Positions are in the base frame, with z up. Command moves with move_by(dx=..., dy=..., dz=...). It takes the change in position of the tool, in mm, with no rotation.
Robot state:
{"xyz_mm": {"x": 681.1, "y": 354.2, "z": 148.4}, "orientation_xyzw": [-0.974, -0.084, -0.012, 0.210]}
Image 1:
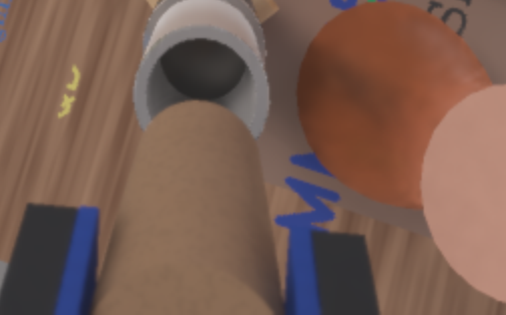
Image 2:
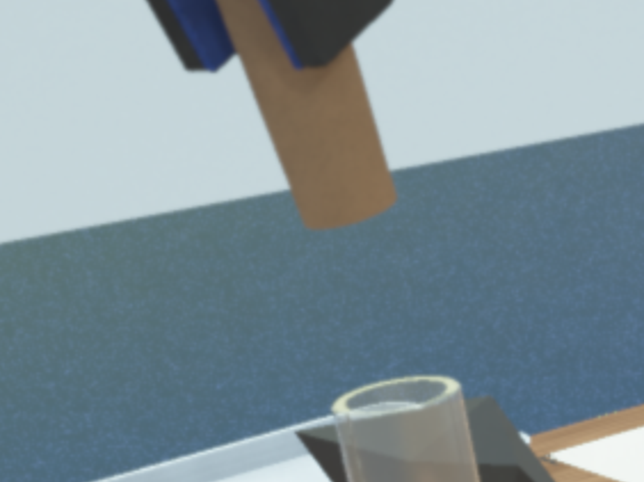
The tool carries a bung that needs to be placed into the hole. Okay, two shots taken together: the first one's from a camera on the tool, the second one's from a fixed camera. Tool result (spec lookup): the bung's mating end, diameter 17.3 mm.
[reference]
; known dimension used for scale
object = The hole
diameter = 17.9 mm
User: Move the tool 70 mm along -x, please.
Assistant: move_by(dx=-70.0, dy=0.0, dz=0.0)
